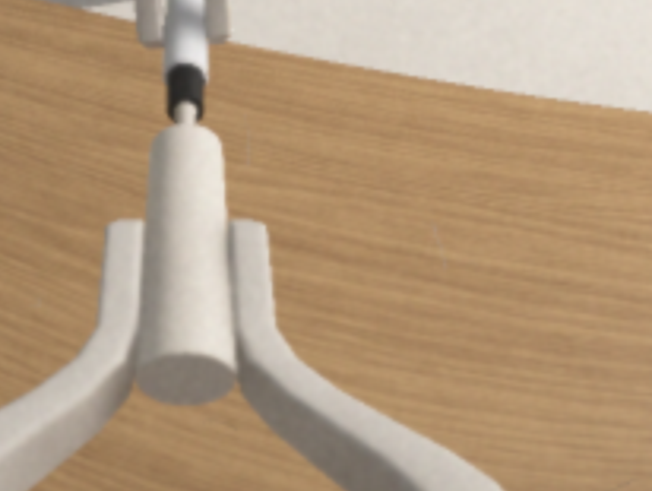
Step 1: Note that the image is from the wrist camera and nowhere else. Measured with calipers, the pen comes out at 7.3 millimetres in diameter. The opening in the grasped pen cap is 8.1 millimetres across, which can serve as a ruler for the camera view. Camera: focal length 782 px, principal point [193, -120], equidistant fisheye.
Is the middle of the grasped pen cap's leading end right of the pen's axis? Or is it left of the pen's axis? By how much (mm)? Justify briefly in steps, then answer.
Leading end at [185, 151], pen at [185, 134]
Gap along the axis ≈ 6.7 mm
Pushed straight on, it lands at [185, 125]
Its miss has a component of 0.3 px right
Scale that way ≈ 6.02 px/mm
Offset = 0.3 / 6.02 = 0.0 mm
Final answer: 0.0 mm

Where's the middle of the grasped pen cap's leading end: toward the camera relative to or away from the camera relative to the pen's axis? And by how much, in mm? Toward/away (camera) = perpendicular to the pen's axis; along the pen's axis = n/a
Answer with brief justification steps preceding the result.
Leading end at [185, 151], pen at [185, 134]
Gap along the axis ≈ 6.7 mm
Pushed straight on, it lands at [185, 125]
Its miss has a component of 8.9 px toward the camera
Scale that way ≈ 4.63 px/mm
Offset = 8.9 / 4.63 = 1.9 mm
Final answer: Toward, 1.9 mm

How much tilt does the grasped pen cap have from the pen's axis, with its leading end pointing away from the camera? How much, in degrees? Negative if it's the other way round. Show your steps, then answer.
Leading end at [185, 151]
30 mm back along its center line: [185, 291]
If it were straight, that would be at [186, 296]
The difference has a component of 4.3 px toward the camera
At about 4.74 px/mm, that's 4.3 / 4.74 = 0.9 mm
Its tail end leans asin(0.9 / 30) = 2° that way, so its leading end points away from the camera
Final answer: +2

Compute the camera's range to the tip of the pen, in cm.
13.3 cm

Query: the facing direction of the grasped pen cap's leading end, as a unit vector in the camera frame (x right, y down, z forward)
[-0.01, -0.32, 0.95]

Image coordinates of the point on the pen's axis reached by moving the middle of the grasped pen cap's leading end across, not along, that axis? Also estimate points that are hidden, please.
[185, 160]
